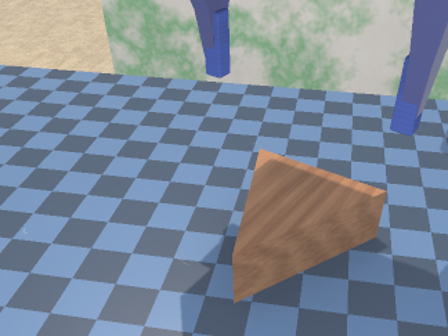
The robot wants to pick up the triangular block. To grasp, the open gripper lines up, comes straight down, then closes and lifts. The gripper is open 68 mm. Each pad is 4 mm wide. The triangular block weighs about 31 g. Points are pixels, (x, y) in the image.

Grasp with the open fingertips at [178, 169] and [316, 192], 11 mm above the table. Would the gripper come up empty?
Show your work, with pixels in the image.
Way in: a finger hits the triangular block at [319, 170].
Answer: Yes.
